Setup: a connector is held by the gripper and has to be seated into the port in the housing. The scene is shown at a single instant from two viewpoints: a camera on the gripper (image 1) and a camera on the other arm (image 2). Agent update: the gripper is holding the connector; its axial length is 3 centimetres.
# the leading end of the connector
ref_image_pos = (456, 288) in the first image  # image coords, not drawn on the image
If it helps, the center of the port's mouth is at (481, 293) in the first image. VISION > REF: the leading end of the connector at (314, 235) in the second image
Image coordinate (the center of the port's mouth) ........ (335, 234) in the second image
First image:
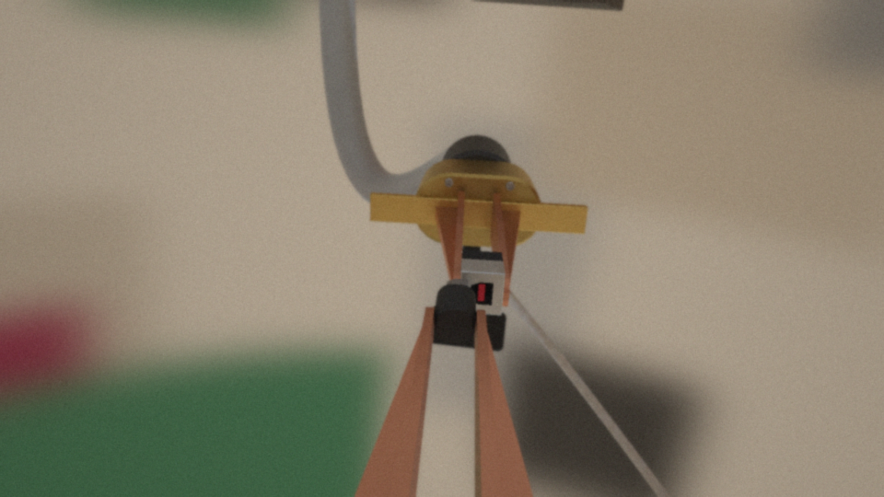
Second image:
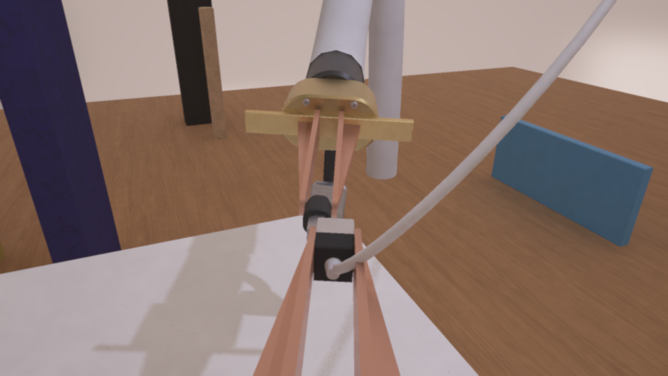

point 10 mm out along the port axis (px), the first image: (482, 305)
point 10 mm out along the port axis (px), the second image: (335, 223)
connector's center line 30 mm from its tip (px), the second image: (318, 205)
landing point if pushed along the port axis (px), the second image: (314, 235)
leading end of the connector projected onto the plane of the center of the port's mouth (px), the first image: (456, 288)
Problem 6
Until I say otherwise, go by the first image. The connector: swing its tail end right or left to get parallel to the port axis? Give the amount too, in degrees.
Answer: 0°
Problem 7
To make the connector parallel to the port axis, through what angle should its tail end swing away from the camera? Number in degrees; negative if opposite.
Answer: 0
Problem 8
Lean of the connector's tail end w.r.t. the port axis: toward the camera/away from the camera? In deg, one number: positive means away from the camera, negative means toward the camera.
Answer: 0
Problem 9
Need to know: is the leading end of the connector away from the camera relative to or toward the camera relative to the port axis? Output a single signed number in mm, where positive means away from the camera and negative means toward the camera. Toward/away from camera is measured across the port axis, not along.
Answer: -1.8
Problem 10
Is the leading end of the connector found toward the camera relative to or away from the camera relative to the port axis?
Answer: toward
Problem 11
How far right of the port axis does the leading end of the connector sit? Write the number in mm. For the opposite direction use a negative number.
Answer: -8.8
